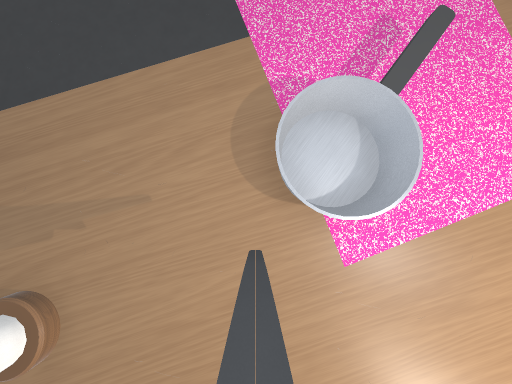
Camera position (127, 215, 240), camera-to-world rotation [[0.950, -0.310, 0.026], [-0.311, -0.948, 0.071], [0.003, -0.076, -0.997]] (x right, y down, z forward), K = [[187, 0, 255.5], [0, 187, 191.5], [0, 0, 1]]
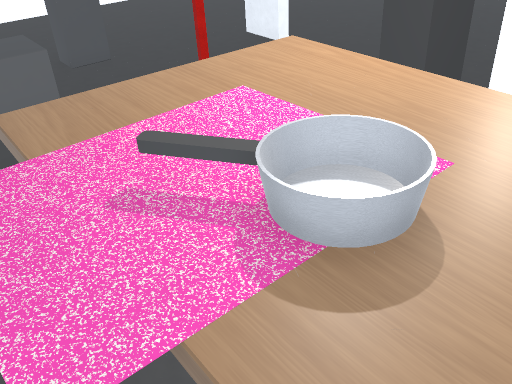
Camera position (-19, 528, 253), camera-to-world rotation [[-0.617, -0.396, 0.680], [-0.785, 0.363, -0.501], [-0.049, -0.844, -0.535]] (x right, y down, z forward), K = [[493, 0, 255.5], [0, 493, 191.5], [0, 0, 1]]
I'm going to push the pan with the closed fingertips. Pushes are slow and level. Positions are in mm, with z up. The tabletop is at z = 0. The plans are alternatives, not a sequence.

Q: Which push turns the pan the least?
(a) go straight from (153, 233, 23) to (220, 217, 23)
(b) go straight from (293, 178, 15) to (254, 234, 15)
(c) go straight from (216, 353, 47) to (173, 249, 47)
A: (b)

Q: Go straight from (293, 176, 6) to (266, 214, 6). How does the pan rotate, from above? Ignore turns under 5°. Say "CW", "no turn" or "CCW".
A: no turn

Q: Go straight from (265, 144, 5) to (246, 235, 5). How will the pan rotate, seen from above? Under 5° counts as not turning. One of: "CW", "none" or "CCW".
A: none
